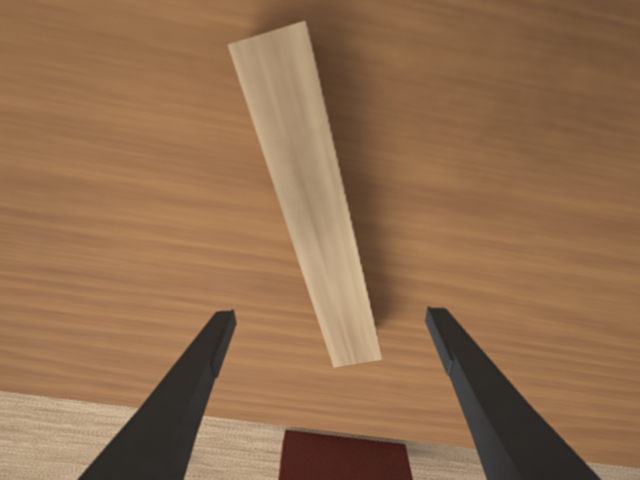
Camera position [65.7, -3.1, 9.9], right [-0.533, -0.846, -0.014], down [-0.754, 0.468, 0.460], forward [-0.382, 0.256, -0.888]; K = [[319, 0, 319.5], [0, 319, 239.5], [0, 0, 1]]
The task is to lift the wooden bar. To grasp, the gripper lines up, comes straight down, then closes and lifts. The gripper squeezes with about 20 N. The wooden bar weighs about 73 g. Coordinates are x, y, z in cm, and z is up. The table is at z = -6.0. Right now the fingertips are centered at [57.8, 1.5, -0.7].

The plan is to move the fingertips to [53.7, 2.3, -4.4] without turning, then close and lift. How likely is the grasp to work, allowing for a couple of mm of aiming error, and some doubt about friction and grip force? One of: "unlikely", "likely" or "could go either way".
likely
